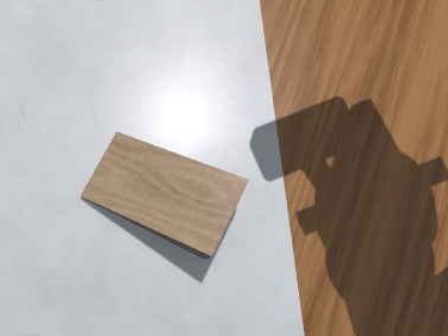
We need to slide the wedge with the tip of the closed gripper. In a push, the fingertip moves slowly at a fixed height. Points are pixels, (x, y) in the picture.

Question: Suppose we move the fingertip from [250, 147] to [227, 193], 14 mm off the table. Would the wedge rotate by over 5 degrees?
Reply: Yes
